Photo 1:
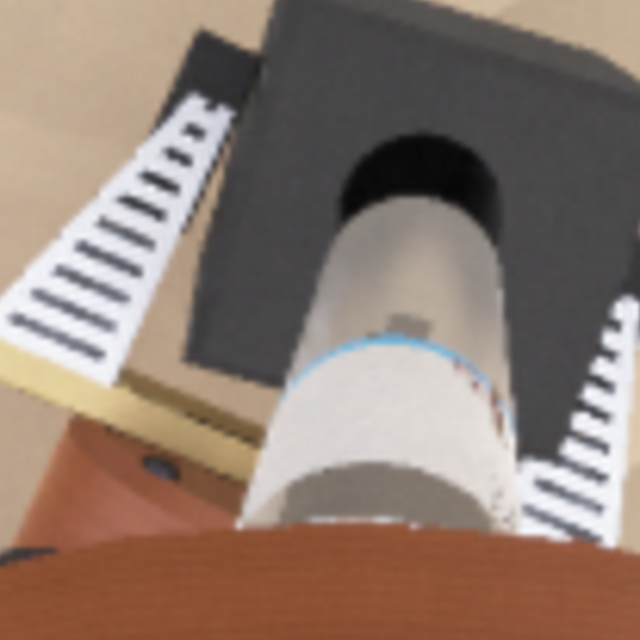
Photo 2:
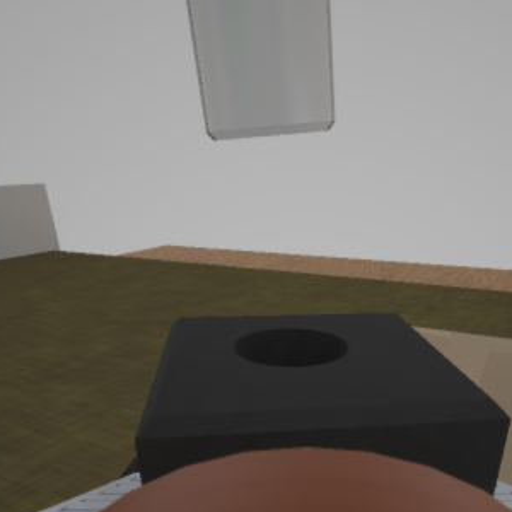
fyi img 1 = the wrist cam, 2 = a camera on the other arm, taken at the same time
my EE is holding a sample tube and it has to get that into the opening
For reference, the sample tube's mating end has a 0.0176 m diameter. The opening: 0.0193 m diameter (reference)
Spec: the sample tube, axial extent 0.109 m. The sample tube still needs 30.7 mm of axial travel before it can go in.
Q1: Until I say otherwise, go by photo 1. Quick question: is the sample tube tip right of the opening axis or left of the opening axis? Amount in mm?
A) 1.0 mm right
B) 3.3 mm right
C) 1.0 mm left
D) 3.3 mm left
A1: D

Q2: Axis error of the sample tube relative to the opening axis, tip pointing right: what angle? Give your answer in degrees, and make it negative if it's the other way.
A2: 6

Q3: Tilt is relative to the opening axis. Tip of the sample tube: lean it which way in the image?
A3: Left
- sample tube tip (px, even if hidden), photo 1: [412, 281]
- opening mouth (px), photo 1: [420, 215]
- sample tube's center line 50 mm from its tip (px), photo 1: [393, 437]
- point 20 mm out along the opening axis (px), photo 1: [435, 253]
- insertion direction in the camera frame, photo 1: [-0.04, -0.30, 0.95]
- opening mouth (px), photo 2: [291, 345]
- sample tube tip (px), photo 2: [271, 135]
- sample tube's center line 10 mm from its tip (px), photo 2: [263, 45]
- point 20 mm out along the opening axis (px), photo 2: [291, 218]
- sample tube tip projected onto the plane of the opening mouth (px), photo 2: [274, 349]
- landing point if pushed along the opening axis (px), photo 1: [392, 219]

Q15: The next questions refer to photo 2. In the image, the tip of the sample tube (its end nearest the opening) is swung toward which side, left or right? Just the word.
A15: right

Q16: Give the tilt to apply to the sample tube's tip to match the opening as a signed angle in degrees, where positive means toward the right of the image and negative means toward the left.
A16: -6°
